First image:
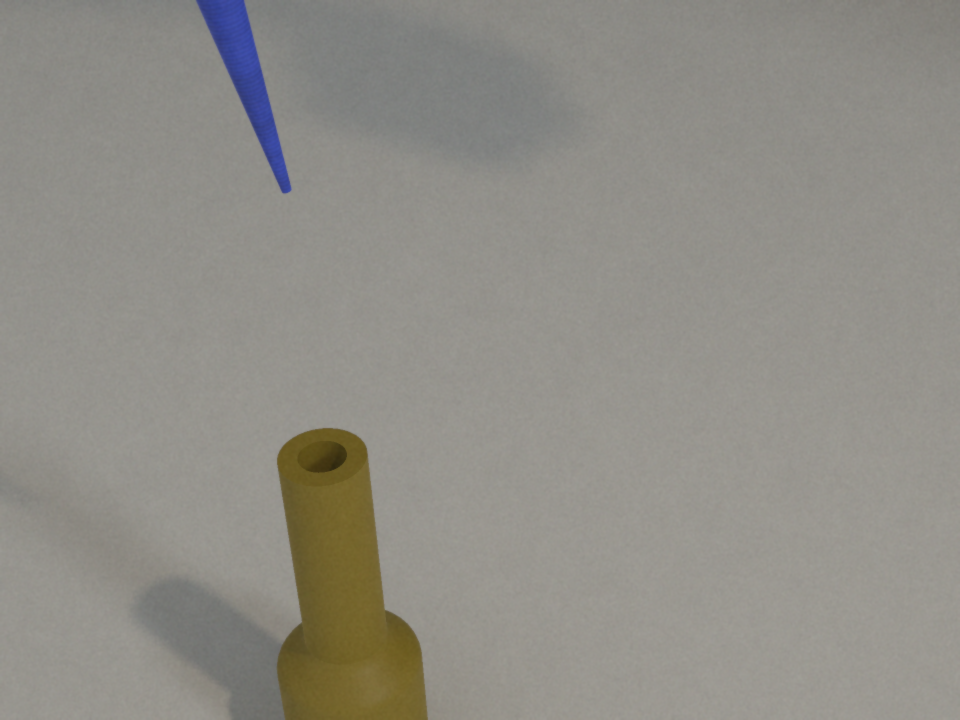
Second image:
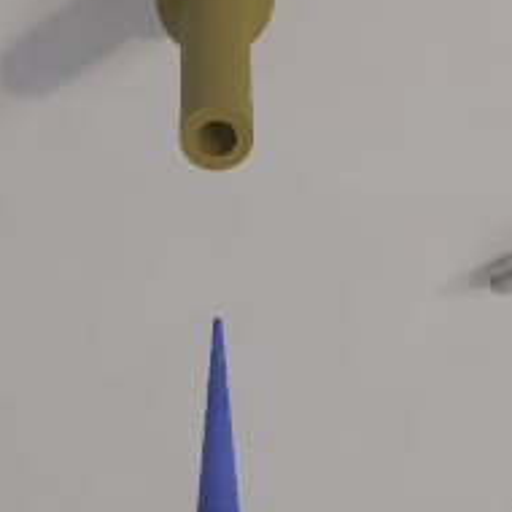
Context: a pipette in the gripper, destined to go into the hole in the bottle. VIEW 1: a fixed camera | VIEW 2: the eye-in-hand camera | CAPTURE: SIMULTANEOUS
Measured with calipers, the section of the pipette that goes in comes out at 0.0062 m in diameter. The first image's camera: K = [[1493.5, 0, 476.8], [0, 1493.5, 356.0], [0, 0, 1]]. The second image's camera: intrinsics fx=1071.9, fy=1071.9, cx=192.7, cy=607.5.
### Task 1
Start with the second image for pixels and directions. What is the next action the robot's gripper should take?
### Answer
Swing the pipette's rear end 10 deg to the near side, pivoting on its tip. Then guide it straight in.
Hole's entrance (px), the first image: (322, 456)
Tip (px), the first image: (286, 190)
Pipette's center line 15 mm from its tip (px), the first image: (248, 79)
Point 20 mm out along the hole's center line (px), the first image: (306, 335)
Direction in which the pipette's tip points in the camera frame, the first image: [0.21, 0.76, 0.61]
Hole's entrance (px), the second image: (216, 138)
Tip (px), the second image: (217, 320)
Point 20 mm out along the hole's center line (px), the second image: (217, 221)
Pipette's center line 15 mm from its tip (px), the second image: (217, 410)
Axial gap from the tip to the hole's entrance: 40.9 mm
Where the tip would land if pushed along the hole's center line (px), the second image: (215, 138)
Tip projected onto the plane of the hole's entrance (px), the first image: (322, 455)
